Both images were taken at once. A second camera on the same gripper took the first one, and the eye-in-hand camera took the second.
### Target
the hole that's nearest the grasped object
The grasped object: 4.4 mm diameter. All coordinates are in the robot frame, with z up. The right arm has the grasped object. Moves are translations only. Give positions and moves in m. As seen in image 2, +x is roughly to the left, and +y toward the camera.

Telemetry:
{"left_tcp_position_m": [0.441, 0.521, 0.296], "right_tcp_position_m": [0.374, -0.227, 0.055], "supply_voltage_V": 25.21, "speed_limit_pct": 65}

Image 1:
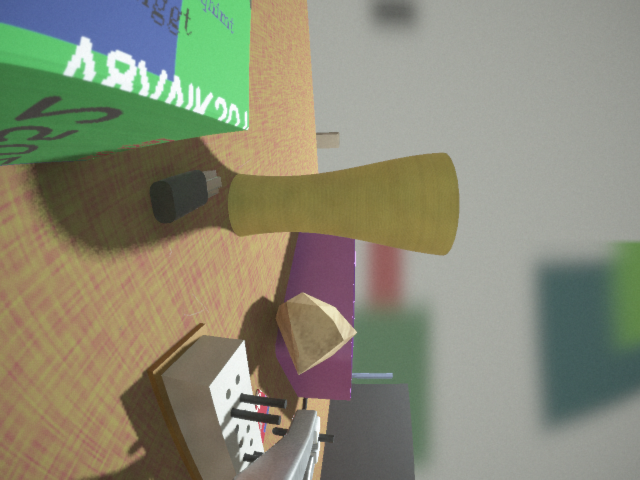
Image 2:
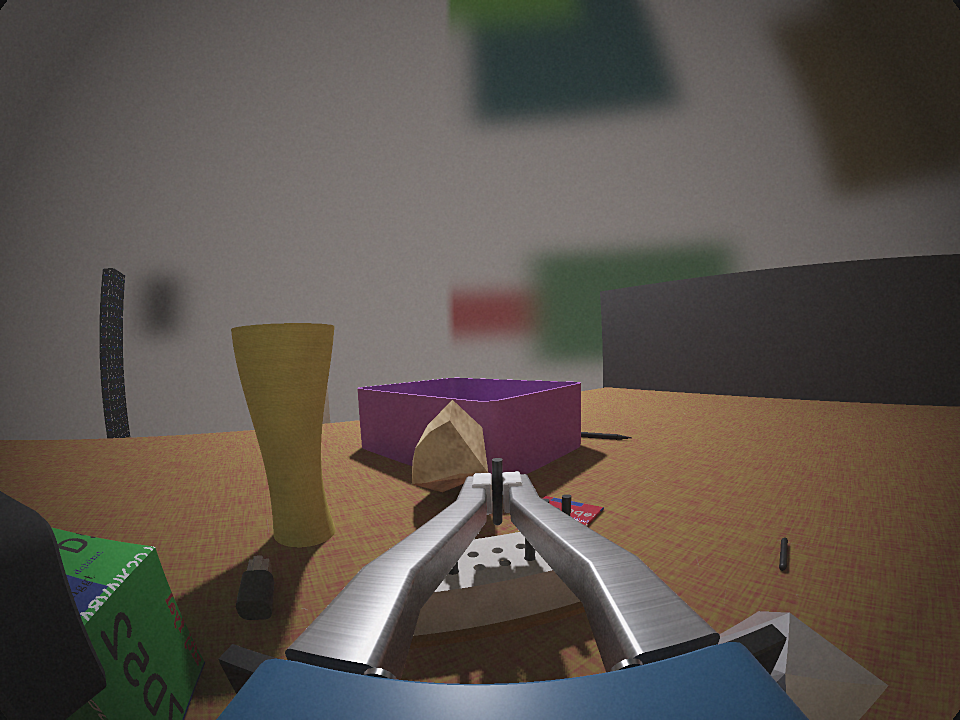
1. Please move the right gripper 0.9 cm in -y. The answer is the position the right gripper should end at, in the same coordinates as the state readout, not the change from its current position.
[0.374, -0.236, 0.055]
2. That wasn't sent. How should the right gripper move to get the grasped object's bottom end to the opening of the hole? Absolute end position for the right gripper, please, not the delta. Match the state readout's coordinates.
[0.374, -0.224, 0.043]
